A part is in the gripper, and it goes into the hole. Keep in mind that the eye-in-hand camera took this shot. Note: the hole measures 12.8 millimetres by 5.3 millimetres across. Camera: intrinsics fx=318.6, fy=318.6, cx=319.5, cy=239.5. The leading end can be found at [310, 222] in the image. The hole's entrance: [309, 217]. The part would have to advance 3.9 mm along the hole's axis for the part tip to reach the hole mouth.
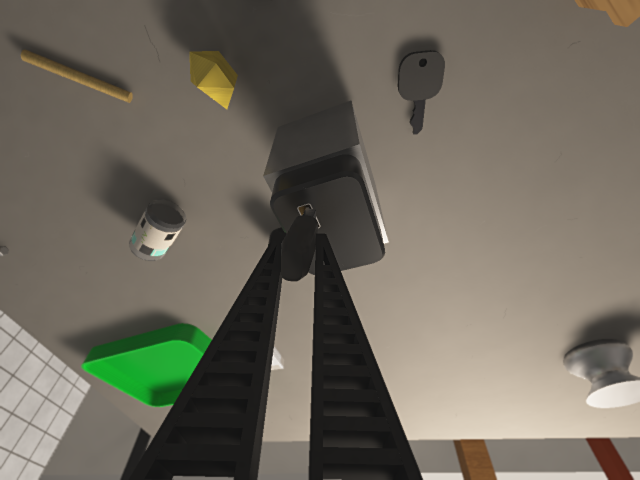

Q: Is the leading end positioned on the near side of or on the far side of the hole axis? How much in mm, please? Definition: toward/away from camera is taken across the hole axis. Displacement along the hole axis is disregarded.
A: 0 mm
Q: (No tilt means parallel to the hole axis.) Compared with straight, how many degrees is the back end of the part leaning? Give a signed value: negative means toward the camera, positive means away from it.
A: -16°
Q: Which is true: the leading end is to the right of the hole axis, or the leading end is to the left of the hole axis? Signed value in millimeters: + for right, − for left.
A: 1
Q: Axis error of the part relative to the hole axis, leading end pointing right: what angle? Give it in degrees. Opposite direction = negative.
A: 7
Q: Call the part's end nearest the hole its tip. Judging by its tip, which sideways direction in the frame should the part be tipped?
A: Left
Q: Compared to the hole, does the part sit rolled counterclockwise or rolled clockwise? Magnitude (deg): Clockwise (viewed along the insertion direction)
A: Clockwise, 22°
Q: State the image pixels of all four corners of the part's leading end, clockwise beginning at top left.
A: [305, 208], [316, 209], [314, 235], [304, 234]
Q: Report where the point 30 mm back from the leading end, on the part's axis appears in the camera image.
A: [296, 253]
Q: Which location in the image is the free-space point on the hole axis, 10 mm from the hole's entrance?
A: [308, 232]
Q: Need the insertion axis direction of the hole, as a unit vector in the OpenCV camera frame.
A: [0.02, -0.65, 0.76]
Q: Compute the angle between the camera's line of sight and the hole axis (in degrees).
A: 37°
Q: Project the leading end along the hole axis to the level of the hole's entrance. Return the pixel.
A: [310, 216]
